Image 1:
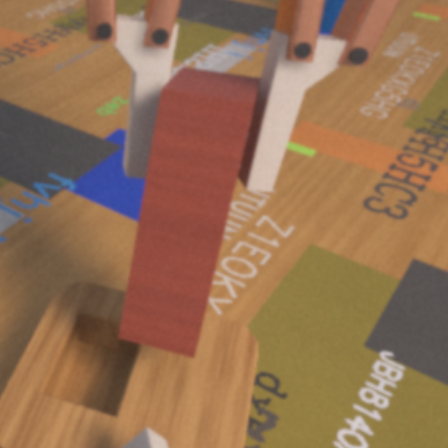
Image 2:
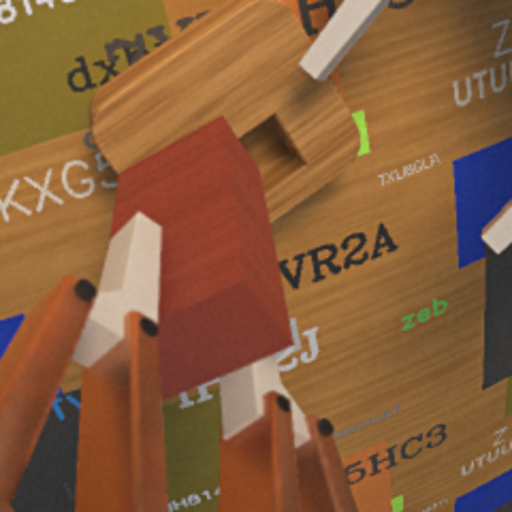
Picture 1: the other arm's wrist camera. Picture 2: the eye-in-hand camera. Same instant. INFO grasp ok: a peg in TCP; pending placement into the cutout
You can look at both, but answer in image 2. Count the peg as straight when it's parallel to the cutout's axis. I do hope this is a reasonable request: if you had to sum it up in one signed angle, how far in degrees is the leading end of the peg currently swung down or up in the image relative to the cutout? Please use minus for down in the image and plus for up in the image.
+7.7°
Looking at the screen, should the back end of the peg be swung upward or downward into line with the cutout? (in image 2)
upward
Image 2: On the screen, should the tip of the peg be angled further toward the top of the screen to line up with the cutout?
No
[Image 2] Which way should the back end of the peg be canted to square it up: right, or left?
It should be canted right.
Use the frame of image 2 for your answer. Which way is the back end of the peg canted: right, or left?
It's canted left.
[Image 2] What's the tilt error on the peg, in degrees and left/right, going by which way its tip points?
11.9° right
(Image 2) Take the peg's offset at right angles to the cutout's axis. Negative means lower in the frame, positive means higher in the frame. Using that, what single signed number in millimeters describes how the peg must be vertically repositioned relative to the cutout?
-7.8 mm
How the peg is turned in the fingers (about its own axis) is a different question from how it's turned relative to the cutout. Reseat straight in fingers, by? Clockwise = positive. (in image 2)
-17.0°
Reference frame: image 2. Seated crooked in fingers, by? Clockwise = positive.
+17.0°
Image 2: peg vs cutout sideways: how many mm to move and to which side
23.4 mm, right
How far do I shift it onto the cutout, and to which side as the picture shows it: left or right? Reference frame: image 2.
23.4 mm to the right
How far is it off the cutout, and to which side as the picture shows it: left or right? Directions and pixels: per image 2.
23.4 mm to the left
